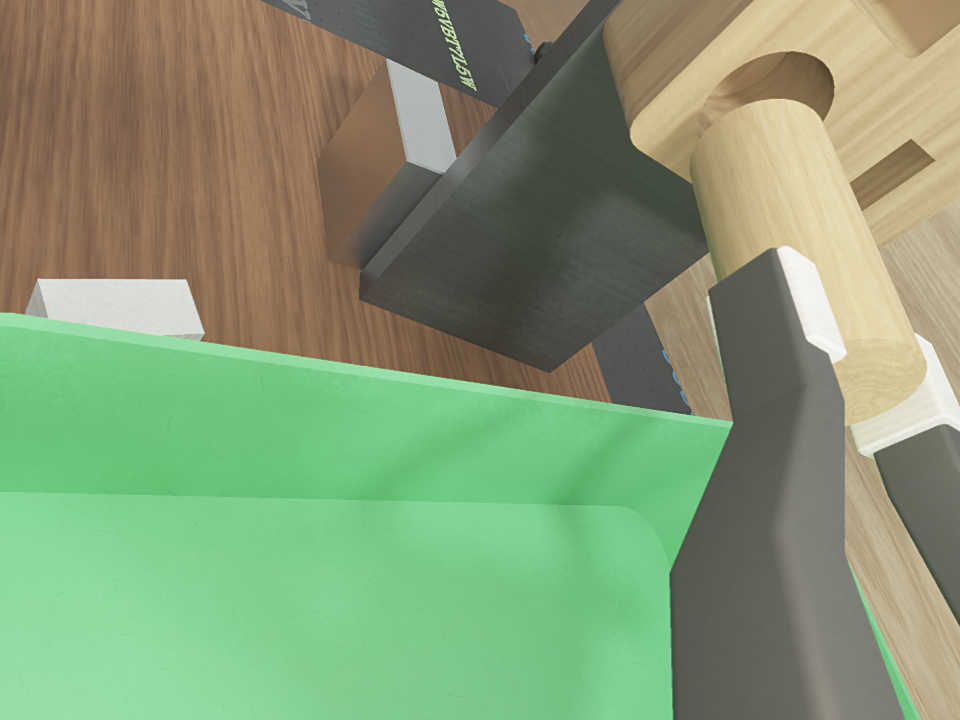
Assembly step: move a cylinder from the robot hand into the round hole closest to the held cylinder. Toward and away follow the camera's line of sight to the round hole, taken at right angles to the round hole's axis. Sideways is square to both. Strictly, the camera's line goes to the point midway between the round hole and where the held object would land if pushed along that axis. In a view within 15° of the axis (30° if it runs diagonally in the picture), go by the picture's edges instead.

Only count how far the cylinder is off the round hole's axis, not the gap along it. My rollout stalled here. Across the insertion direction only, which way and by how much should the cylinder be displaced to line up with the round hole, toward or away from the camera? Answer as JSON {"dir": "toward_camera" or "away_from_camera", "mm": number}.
{"dir": "toward_camera", "mm": 2.3}
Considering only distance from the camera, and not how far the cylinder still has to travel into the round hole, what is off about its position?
It is too far from the camera
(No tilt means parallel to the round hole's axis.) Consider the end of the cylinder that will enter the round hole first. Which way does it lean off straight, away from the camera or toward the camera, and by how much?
Away from the camera, 2°
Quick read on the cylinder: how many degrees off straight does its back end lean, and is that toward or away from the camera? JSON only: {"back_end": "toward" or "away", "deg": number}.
{"back_end": "toward", "deg": 2}
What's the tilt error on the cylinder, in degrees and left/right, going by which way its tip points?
3° right
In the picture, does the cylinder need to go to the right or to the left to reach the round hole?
It needs to go to the right.
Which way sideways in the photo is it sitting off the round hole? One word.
left
